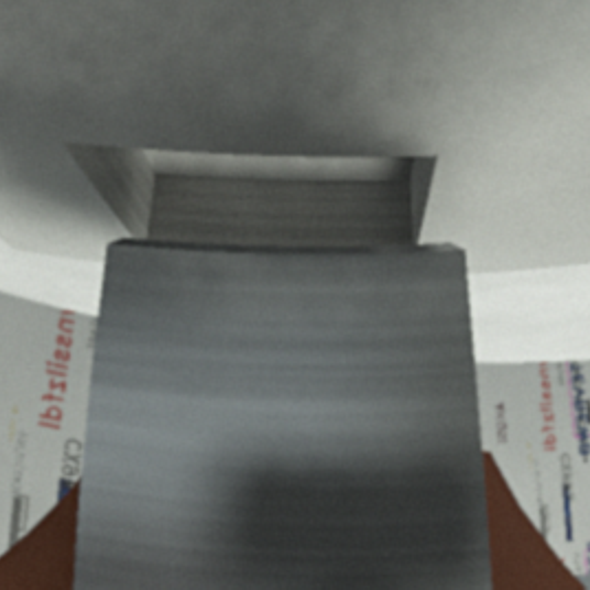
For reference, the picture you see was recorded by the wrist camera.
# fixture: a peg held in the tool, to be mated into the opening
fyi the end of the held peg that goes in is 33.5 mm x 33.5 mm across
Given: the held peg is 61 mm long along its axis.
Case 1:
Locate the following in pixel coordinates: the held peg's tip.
(295, 284)
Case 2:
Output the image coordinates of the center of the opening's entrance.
(262, 218)
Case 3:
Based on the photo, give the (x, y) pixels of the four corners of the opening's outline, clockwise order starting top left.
(61, 141), (437, 155), (414, 261), (144, 252)
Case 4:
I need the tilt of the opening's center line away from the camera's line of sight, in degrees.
71 degrees
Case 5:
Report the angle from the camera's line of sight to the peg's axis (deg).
76 degrees
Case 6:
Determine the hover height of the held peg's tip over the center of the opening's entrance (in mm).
8.4 mm
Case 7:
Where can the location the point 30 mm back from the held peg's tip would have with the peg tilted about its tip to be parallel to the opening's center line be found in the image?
(289, 541)
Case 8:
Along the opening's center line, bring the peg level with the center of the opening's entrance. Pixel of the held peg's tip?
(297, 217)
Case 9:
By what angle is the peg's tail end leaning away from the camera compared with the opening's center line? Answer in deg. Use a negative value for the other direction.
0
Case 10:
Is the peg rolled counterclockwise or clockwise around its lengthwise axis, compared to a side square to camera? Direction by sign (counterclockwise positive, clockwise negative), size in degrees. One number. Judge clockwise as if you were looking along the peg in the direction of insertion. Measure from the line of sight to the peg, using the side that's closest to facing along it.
4
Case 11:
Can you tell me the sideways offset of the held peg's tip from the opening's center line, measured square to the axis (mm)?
4.2 mm
